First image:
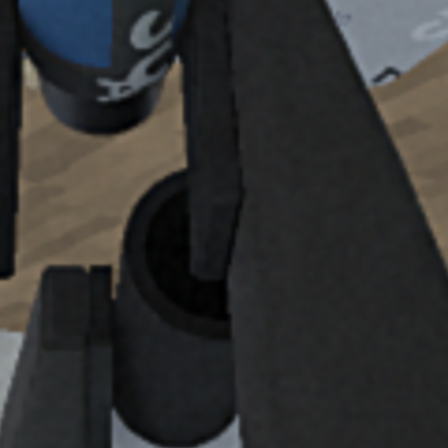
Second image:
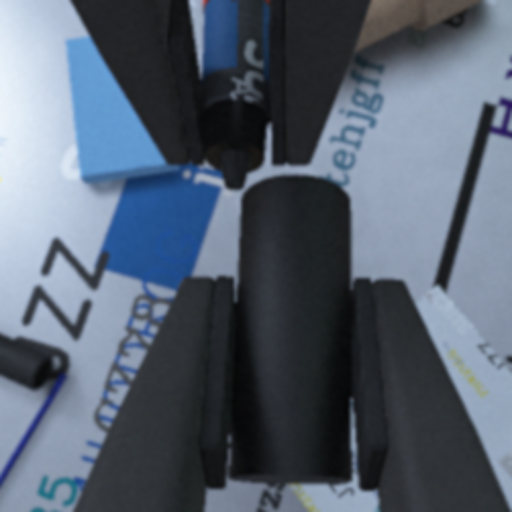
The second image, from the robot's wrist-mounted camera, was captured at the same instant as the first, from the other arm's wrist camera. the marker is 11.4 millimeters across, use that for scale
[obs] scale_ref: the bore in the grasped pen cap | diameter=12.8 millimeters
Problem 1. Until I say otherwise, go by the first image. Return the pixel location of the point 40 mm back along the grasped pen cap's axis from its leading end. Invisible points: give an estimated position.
(177, 373)

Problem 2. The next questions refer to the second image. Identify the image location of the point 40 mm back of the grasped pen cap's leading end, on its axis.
(290, 468)

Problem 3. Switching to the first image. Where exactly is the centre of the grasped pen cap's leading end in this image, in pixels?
(216, 249)

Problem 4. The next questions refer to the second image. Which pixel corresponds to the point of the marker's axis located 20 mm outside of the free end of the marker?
(232, 297)

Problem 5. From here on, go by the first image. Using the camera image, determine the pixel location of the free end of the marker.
(101, 108)

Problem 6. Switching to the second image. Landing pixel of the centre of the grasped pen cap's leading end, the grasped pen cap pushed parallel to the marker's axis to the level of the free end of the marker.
(295, 154)

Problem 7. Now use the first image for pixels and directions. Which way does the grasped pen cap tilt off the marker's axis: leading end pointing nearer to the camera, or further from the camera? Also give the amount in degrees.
Further, 1 degree

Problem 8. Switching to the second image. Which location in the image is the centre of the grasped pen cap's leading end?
(296, 202)

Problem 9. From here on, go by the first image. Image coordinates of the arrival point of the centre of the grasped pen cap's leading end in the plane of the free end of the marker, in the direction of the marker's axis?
(226, 213)

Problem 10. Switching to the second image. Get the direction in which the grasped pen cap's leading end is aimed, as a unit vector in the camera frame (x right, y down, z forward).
[0.02, -0.97, 0.26]

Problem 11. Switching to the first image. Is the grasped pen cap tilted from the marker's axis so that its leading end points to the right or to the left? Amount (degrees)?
Right, 1 degree

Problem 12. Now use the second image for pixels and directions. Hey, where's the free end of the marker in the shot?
(234, 185)

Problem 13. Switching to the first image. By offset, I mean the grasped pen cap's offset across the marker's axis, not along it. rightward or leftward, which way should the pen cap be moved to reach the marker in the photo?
leftward

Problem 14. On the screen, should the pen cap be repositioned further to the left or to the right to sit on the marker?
It should be repositioned further to the left.

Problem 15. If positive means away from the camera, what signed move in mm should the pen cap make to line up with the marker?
+8.1 mm

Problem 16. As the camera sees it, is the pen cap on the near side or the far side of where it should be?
the near side

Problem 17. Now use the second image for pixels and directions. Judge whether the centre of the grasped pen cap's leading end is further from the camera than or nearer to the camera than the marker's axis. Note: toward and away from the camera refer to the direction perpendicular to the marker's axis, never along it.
Nearer

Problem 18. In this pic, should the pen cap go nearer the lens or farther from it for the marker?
Farther
